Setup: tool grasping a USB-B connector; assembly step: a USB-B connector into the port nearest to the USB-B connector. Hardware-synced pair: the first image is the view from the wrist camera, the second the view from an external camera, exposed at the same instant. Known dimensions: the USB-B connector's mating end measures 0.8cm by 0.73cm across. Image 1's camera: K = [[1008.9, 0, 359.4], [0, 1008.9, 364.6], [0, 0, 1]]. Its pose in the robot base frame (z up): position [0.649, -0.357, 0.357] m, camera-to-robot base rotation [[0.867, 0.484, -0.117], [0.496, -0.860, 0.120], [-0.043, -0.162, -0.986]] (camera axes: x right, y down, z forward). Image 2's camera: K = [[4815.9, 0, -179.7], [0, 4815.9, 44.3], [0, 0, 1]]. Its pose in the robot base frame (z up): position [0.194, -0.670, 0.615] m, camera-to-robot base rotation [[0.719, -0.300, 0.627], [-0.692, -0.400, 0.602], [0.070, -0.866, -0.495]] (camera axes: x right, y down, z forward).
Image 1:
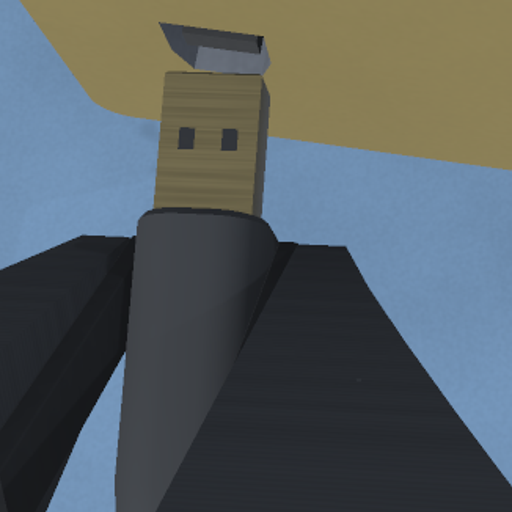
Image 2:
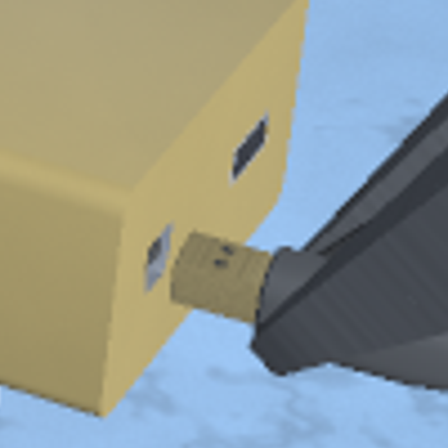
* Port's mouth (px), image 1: (219, 52)
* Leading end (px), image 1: (222, 89)
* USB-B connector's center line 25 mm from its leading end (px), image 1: (199, 382)
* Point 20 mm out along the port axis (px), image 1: (174, 280)
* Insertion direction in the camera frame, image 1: [0.16, -0.97, 0.15]
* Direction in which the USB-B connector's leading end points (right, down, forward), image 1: [0.06, -0.99, 0.12]
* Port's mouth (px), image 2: (157, 259)
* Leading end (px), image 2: (179, 268)
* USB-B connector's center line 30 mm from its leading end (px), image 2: (397, 330)
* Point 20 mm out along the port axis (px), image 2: (298, 303)
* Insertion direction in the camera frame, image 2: [-0.90, -0.27, 0.34]
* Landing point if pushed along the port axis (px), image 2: (158, 262)
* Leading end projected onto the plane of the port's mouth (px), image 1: (228, 57)
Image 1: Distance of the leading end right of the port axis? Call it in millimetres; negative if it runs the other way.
0.8
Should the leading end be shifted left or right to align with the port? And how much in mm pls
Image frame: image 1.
Left, 0.8 mm
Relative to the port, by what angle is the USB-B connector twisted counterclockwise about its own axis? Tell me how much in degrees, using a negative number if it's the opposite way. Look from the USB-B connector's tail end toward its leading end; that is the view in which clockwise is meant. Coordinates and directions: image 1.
1
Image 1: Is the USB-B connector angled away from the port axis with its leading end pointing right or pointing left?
Left
